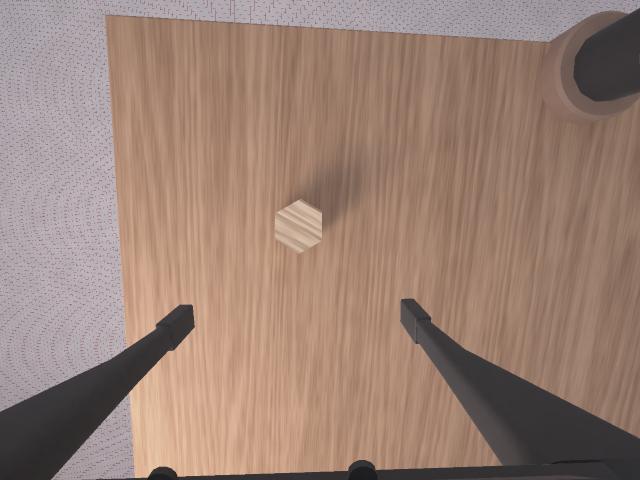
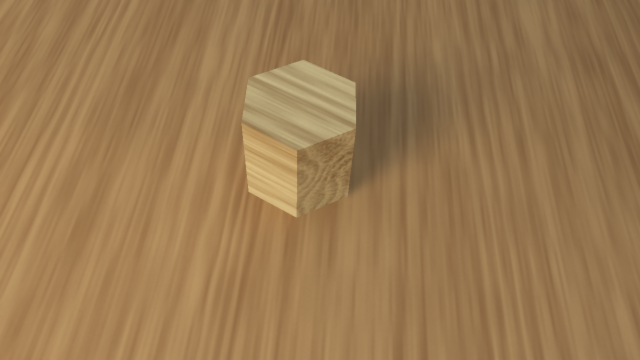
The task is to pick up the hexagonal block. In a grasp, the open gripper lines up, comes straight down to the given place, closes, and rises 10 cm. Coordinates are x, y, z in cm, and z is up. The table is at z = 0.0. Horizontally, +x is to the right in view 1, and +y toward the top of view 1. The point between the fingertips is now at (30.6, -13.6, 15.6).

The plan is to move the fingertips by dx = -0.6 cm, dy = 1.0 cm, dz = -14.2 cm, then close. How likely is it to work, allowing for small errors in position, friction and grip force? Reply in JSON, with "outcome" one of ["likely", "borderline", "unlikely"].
{"outcome": "borderline"}

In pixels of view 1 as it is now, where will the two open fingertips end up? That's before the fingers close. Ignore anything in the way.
(246, 245) and (352, 242)
